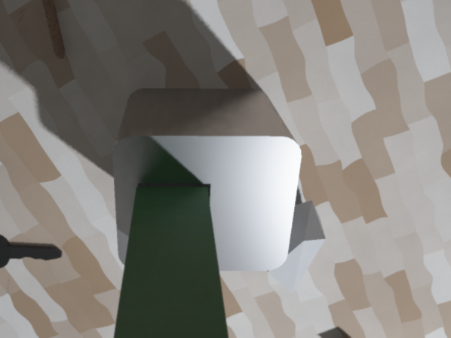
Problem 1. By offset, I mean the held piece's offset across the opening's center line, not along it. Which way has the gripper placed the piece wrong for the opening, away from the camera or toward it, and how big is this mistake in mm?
Away from the camera, 1 mm.
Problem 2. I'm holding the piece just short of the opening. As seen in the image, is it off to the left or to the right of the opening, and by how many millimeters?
To the left, 1 mm
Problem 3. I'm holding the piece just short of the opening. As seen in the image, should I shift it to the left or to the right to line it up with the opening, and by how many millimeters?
To the right, 1 mm
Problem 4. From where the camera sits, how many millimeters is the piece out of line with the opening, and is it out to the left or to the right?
1 mm, to the left
